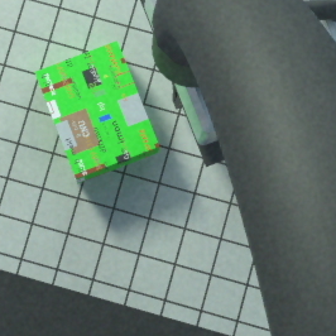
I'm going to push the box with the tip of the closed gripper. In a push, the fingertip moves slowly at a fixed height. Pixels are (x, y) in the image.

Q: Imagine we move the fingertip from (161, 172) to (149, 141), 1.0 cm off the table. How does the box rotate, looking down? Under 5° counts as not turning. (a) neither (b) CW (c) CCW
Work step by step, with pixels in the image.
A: In the image, it goes mostly up.
The center of mass is at (97, 112).
The push's line passes right of the center of mass.
Pushing up, right of the center of mass, turns it counterclockwise.
Answer: c
